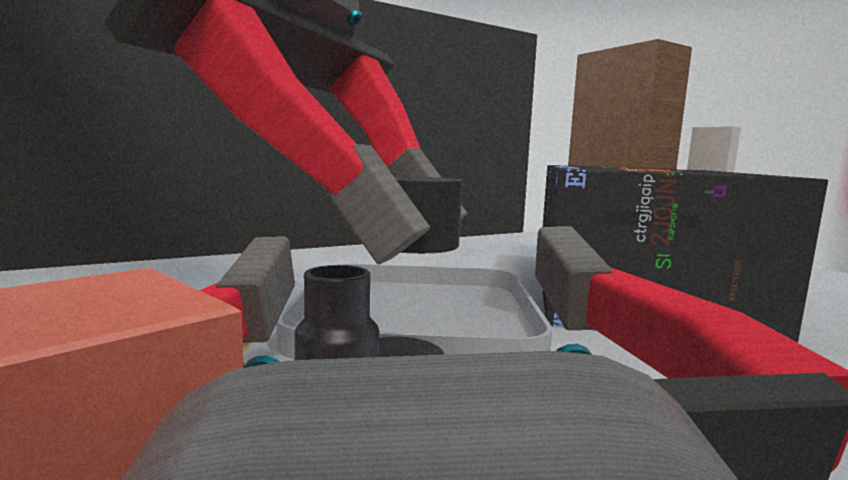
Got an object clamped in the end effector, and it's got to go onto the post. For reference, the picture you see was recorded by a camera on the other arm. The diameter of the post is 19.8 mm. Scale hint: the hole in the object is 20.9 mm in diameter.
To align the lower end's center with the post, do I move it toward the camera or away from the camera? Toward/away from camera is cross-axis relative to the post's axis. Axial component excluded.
away
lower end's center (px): [415, 245]
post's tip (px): [337, 271]
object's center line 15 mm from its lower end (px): [416, 191]
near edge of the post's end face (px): [334, 280]
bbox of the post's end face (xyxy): [303, 264, 370, 280]
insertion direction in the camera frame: [-0.03, 0.98, 0.19]
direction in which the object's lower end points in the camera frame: [-0.03, 0.98, 0.19]
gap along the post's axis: 10.6 mm
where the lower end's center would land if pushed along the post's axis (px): [414, 281]
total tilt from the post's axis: 0°
